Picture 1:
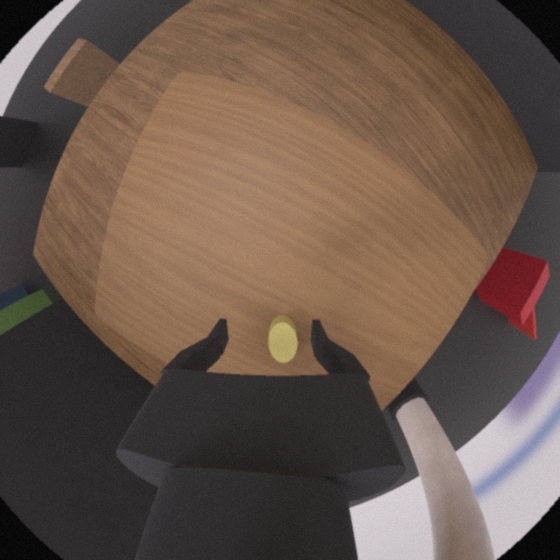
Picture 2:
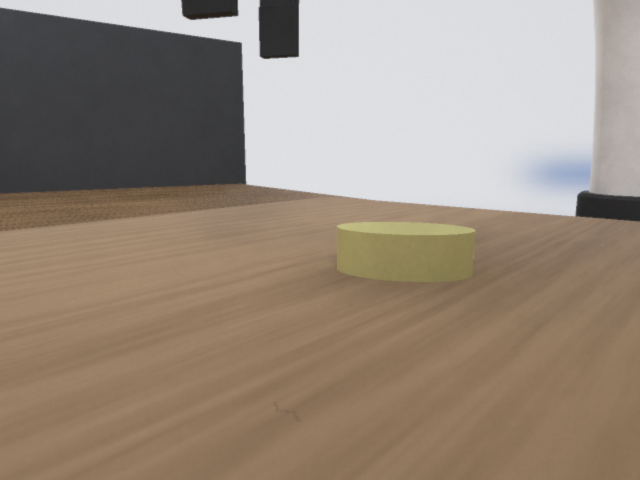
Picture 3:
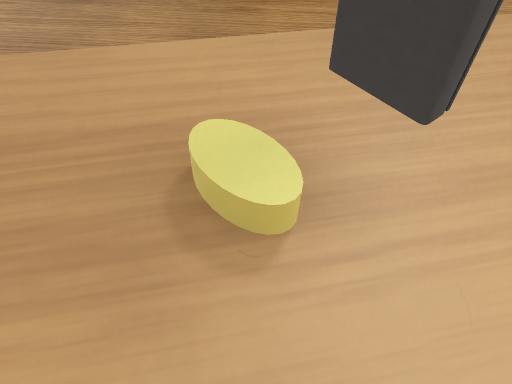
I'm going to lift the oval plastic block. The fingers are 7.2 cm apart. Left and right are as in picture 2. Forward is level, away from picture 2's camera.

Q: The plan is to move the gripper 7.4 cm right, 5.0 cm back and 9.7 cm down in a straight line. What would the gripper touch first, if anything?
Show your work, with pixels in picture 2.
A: Path of the gripper's tip: (250, 39) to (425, 267)
Height above the table: 10.9 cm to 1.3 cm
After 12.0 cm, a finger hits the oval plastic block at (434, 230).
Answer: The oval plastic block
